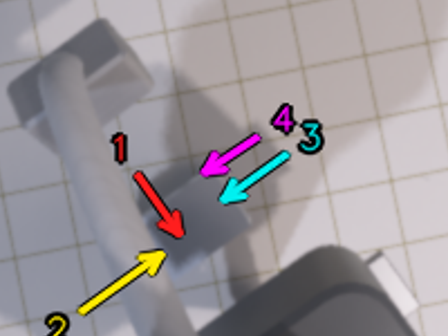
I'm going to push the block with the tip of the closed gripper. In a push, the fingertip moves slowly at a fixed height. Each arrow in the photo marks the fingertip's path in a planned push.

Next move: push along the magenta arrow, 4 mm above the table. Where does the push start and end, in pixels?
From [256, 137] to [205, 171]

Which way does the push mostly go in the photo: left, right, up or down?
left

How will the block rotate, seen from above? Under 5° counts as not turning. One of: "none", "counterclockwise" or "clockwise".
counterclockwise
